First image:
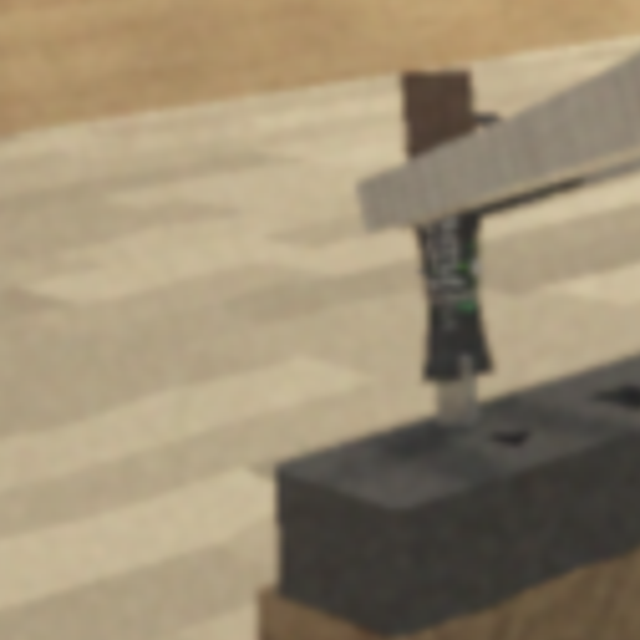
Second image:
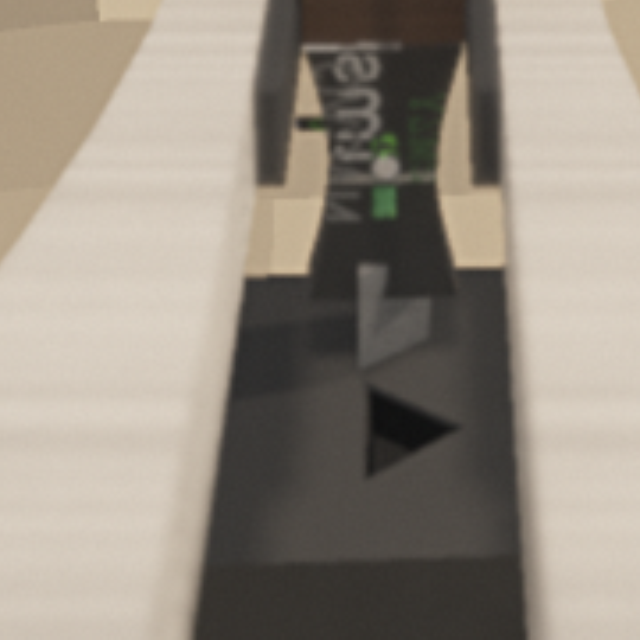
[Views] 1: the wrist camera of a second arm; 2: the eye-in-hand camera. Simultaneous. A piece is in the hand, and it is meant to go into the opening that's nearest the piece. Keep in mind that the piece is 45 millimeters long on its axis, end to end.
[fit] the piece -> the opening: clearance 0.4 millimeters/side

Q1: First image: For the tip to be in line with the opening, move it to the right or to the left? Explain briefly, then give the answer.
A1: Tip at (462, 424), opening at (509, 437)
Gap along the axis ≈ 0.4 mm
Pushed straight in, it lands at (462, 427)
Its miss has a component of 46.7 px to the left
Scale that way ≈ 7.9 px/mm
Offset = 46.7 / 7.9 = 5.9 mm
So: right

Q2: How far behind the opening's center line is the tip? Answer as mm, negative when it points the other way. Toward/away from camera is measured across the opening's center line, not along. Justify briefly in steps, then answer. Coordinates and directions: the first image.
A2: The first image: tip at (462, 424), opening at (509, 437)
The second image: tip at (382, 339), opening at (396, 429)
Let g be the gap along the axis, d the offset away from the first image's camera, and s the offset to the right in the first image
s ≈ -5.9 mm
In the first image it looks 1.6 mm out along the axis: 0.95 g + 0.3 d = 1.6
In the second image it looks -0.3 mm across the axis (right is positive): 0.79 d + 0.62 s = -0.3
Solving: g = 0.3 mm, d = 4.3 mm
So: 4.3

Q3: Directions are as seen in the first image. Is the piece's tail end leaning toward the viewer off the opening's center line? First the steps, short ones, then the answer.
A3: If it were straight, the piece would be seen about 73° from end-on
It's seen about 82° from end-on
Its tail end leans 82 - 73 = 9° away from the viewer, so its tip points toward the viewer
So: no

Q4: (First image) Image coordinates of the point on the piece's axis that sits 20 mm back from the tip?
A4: (450, 267)

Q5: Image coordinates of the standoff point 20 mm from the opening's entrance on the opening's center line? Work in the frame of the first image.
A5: (508, 281)

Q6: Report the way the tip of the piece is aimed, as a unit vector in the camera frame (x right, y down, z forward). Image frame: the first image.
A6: [0.07, 1.00, -0.04]

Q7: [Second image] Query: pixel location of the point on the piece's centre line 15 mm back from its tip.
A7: (382, 178)

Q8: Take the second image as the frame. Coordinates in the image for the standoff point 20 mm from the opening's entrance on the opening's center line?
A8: (376, 246)

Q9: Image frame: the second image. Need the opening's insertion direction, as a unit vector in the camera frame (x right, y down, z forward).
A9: [0.06, 0.77, 0.63]

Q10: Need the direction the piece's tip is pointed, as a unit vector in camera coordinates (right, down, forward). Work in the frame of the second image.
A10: [-0.01, 0.86, 0.51]

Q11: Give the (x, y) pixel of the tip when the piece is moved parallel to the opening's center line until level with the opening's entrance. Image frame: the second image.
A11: (382, 343)
